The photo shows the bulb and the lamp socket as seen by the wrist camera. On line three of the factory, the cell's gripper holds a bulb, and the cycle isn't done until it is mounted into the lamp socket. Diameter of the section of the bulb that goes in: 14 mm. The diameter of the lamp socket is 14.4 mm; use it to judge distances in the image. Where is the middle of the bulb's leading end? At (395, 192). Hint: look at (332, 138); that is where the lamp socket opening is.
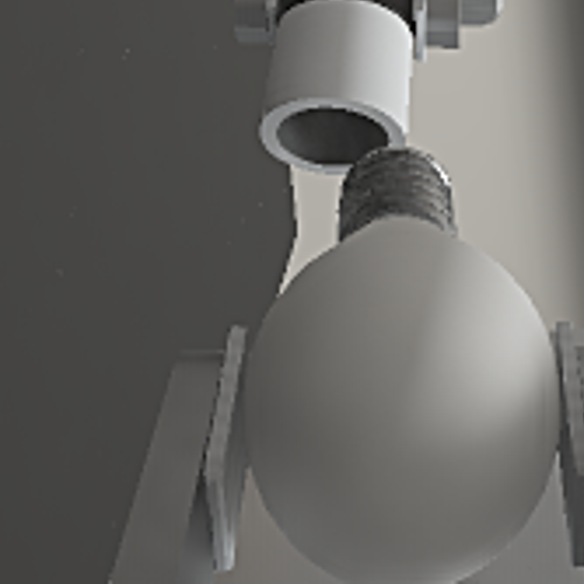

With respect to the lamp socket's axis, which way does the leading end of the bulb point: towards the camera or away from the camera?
Away
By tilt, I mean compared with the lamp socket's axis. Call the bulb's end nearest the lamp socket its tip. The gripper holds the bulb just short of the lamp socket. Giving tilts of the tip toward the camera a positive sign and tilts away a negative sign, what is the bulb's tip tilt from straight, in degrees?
-27°
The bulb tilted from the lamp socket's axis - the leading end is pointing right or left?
Left
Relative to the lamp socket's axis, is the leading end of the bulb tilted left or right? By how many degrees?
Left, 3°
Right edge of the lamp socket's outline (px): (389, 142)
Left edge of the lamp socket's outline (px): (276, 133)
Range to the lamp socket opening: 15.9 cm
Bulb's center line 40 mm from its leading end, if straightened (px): (368, 579)
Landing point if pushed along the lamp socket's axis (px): (398, 141)
